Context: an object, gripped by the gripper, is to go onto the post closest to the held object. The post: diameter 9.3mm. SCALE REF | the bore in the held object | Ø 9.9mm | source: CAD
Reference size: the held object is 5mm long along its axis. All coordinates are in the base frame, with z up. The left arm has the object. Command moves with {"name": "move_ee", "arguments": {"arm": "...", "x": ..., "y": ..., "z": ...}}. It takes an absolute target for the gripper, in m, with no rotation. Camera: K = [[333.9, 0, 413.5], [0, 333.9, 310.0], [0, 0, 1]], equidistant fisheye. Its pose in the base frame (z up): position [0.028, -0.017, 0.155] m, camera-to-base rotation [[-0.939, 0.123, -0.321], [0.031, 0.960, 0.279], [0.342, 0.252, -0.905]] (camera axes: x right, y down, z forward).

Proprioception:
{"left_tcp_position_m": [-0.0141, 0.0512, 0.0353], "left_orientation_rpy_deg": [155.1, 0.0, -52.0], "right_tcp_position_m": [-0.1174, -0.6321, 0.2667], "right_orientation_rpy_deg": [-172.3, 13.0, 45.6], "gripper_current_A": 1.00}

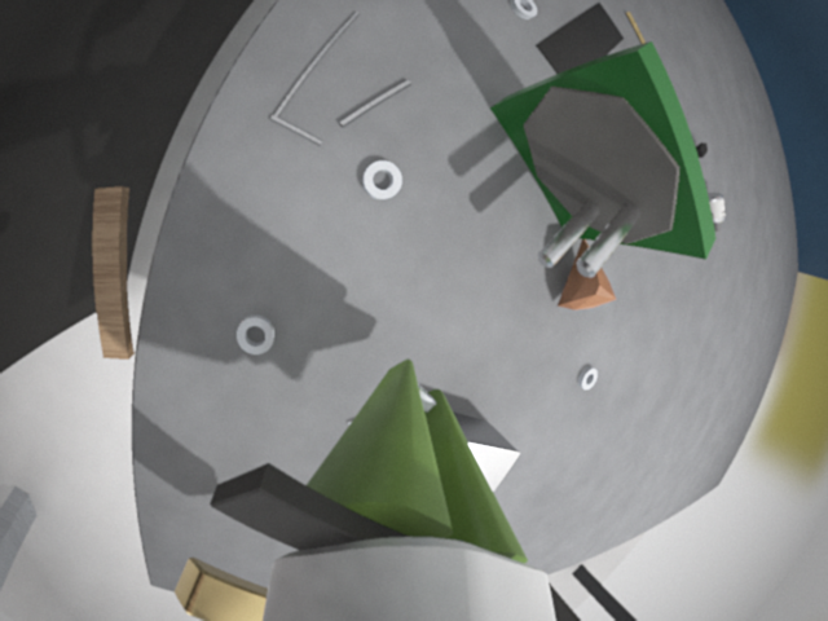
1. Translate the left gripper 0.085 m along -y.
{"name": "move_ee", "arguments": {"arm": "left", "x": -0.0141, "y": -0.0338, "z": 0.0353}}
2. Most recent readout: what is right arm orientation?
[-172.3, 13.0, 45.6]
